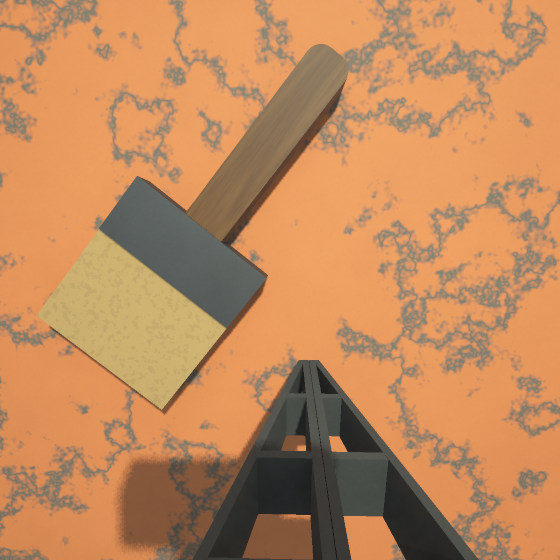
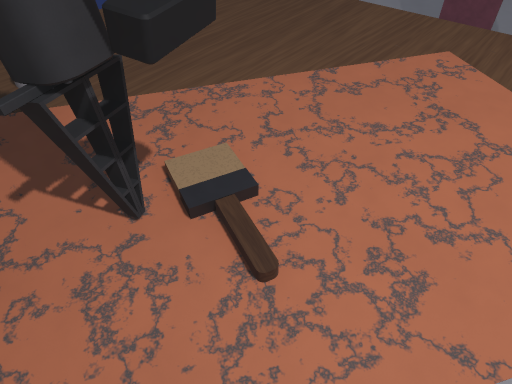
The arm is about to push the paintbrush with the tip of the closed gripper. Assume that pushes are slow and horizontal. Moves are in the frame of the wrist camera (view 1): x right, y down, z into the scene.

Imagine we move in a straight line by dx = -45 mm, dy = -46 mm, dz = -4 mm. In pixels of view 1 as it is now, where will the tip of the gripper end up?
(202, 264)

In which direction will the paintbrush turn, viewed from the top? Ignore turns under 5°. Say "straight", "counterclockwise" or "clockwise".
straight

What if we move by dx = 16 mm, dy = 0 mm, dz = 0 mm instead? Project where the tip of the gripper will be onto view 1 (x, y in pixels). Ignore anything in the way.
(345, 373)

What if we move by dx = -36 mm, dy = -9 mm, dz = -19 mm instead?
(215, 362)

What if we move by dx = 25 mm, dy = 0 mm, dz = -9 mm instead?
(371, 378)

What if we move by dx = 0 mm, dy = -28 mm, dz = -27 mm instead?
(314, 313)
